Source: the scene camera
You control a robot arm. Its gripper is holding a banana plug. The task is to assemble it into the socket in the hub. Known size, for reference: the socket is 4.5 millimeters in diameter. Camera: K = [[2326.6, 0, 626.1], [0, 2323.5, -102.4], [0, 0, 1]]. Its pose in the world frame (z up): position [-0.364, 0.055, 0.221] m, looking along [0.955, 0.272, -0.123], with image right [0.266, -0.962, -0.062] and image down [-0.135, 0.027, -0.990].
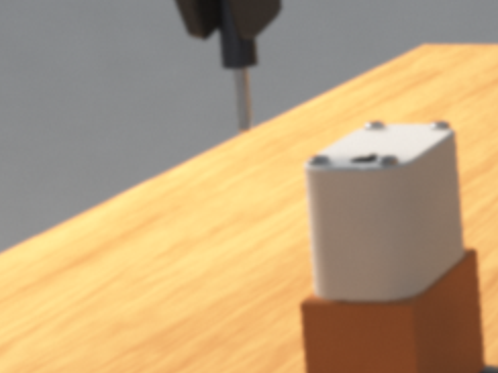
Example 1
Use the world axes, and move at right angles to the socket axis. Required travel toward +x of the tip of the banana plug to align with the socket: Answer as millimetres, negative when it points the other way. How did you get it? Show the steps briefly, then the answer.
Move to the right ≈ 30.9 mm, along [0.41, -0.91, 0.00]
Move further from the camera ≈ -17.9 mm, along [0.91, 0.41, 0.00]
x: 30.9 × 0.41 + -17.9 × 0.91 = -3.6 mm
Answer: -3.6
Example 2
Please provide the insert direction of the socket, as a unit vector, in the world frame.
[0.00, 0.00, -1.00]
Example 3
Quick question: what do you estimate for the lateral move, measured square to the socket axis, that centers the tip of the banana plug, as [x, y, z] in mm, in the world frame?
[-3.6, -35.5, 0.0]
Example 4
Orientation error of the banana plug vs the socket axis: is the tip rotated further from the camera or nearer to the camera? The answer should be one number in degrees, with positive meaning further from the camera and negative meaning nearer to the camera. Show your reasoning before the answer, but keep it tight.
If it were straight, the banana plug would be seen about 78° from end-on
It's seen about 78° from end-on
Its rear end leans 78 - 78 = 0°
Answer: 0
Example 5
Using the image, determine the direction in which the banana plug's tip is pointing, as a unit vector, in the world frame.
[0.00, 0.00, -1.00]
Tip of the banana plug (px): (245, 131)
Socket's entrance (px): (366, 159)
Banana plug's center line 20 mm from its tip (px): (239, 58)
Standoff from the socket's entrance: 6.7 mm
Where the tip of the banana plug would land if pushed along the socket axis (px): (247, 155)
